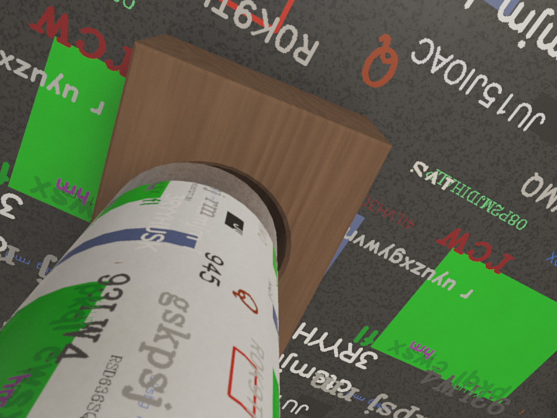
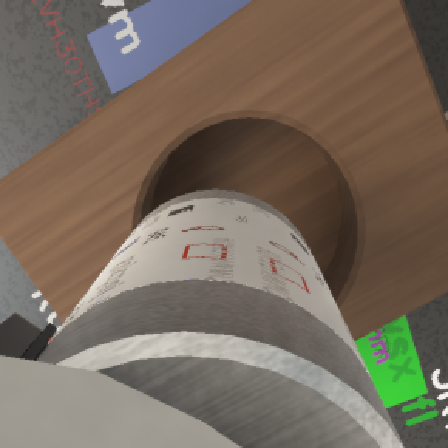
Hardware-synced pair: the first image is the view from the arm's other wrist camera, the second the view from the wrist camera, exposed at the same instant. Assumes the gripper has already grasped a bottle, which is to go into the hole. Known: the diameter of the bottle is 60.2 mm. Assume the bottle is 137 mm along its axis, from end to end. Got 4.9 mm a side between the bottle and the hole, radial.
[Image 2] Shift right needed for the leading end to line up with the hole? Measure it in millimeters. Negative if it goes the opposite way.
9.6

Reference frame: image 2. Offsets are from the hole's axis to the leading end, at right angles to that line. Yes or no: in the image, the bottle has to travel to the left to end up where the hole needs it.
No

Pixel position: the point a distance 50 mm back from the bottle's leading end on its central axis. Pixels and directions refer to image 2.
(211, 358)

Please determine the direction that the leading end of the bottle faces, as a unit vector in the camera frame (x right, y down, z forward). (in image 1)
[-0.01, -0.42, 0.91]

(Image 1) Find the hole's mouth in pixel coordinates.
(203, 244)

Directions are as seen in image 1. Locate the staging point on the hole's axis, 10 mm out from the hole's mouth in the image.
(200, 256)

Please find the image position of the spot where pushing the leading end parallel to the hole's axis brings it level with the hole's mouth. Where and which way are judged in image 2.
(218, 280)

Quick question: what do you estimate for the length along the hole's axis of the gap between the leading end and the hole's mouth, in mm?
23.4 mm

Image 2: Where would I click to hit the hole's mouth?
(248, 243)

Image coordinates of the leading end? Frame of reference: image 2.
(216, 299)

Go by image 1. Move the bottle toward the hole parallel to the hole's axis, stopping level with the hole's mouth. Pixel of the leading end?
(202, 212)

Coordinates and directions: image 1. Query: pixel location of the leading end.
(192, 240)

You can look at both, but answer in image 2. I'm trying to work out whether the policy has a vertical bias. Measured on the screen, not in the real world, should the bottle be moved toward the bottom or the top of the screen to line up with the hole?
Top

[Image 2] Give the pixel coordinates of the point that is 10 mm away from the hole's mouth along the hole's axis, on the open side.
(249, 249)

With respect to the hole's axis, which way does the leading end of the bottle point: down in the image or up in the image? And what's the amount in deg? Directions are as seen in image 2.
0°

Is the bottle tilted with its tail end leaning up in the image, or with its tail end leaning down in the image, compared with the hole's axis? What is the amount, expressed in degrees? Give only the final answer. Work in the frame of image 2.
0°
